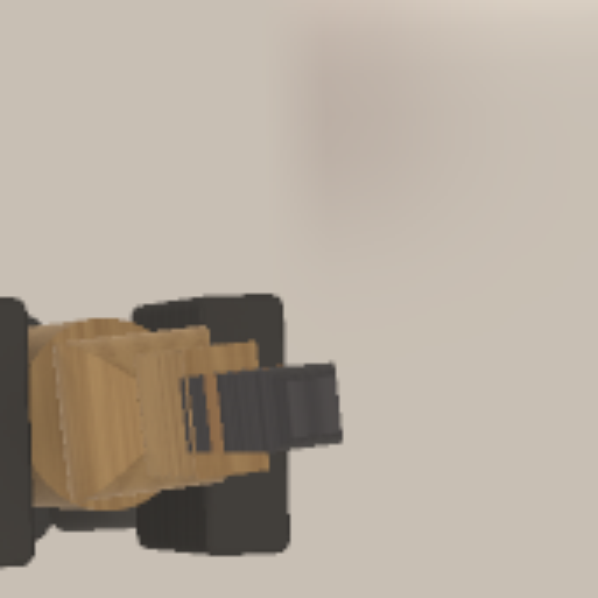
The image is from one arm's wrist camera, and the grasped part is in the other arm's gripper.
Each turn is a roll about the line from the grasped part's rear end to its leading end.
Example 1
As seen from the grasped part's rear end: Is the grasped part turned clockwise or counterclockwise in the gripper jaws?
clockwise
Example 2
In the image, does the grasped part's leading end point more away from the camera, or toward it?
toward
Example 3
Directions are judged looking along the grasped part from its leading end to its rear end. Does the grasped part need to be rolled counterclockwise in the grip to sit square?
no
